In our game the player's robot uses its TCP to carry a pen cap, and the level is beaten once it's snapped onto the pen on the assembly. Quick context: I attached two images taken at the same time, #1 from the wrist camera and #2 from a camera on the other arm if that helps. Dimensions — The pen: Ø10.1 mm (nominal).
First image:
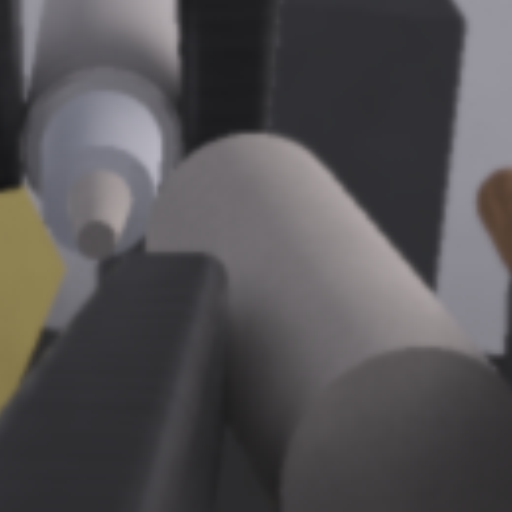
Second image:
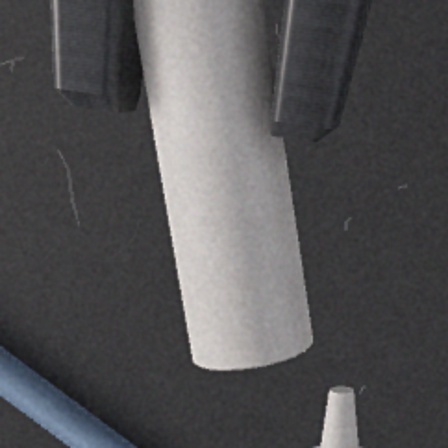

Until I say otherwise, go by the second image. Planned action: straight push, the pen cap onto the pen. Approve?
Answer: No. Tilt the pen cap's back end 10 degrees to the right, pivoting on its leading end. Move the pen cap 11 mm to the right and 1 mm away from the viewer. Then push it straight on.
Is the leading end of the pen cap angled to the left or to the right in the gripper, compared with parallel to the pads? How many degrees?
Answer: Right, 16 degrees
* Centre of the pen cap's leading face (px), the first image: [244, 231]
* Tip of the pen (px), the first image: [96, 240]
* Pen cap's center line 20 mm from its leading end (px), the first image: [308, 326]
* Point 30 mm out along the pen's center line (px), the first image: [87, 408]
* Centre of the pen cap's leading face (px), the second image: [253, 351]
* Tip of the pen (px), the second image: [341, 389]
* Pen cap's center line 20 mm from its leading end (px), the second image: [228, 192]
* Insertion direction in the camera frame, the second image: [-0.04, 0.98, 0.19]
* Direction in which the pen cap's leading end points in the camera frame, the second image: [0.13, 0.97, 0.21]
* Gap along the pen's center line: 5 mm
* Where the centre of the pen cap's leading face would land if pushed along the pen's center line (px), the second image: [253, 391]
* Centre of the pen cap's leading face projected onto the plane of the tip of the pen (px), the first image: [241, 208]
